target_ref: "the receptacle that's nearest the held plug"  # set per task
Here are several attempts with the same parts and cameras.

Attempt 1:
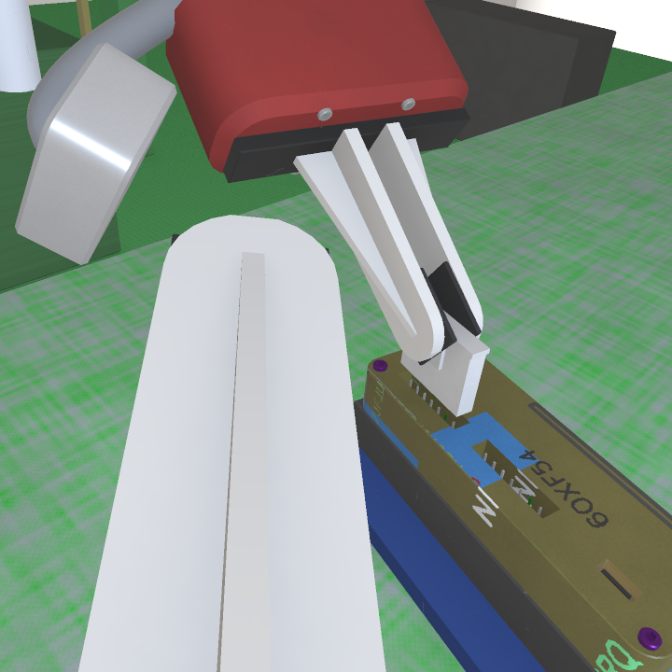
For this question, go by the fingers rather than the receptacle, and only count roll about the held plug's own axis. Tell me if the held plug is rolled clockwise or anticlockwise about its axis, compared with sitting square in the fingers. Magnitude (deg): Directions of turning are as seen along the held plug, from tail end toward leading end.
0.0°

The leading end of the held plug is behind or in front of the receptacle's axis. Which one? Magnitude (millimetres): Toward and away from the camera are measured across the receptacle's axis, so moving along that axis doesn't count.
0.0 mm

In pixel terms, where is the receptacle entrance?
(432, 397)

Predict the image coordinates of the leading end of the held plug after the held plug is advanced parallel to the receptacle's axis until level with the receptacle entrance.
(432, 397)

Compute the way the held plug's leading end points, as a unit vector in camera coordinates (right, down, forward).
[-0.07, 0.81, 0.59]

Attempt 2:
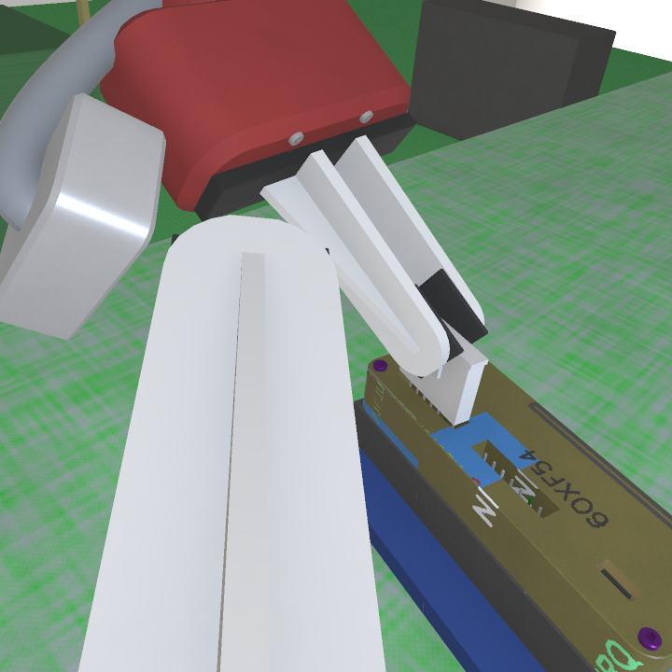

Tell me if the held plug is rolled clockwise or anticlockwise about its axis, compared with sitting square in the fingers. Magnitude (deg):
16.6° clockwise

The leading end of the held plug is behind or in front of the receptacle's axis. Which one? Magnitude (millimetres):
0.2 mm in front

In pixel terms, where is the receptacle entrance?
(432, 397)

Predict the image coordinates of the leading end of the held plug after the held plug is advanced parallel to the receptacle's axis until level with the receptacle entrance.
(432, 397)

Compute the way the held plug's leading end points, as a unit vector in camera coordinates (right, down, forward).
[-0.09, 0.80, 0.60]

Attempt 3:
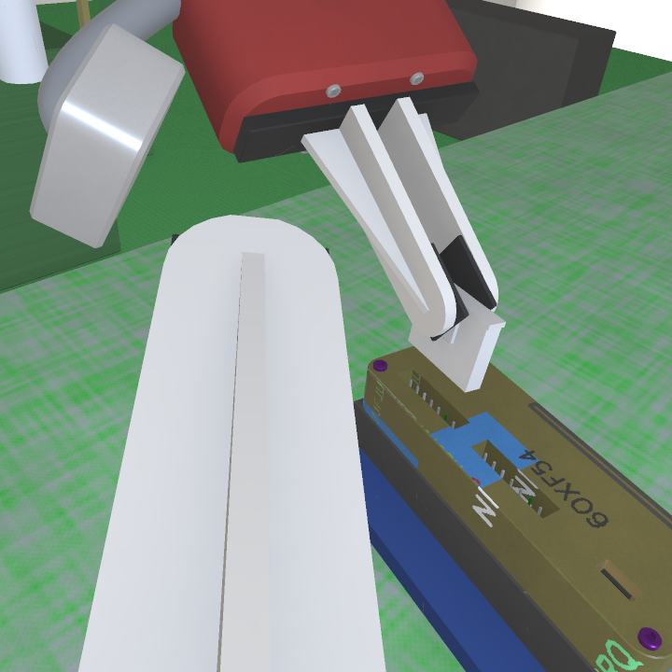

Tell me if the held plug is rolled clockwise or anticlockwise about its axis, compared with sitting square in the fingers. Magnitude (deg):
0.0°

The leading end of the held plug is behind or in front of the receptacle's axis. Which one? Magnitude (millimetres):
4.1 mm behind

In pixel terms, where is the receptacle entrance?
(432, 397)

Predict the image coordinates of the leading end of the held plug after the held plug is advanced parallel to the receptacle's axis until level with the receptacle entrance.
(436, 390)

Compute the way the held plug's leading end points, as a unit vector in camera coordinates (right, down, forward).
[-0.17, 0.83, 0.52]

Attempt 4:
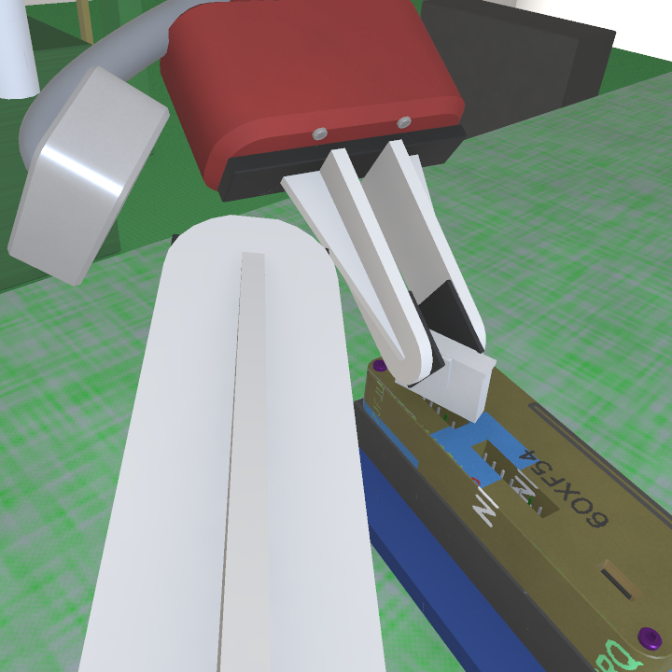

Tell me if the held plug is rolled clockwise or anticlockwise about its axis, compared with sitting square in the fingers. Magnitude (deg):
23.9° anticlockwise

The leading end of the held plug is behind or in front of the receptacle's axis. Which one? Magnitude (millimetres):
0.3 mm in front

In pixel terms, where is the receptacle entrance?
(432, 397)

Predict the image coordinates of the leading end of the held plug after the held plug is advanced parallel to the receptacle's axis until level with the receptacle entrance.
(437, 399)

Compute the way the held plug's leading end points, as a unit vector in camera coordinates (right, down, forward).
[0.04, 0.68, 0.73]
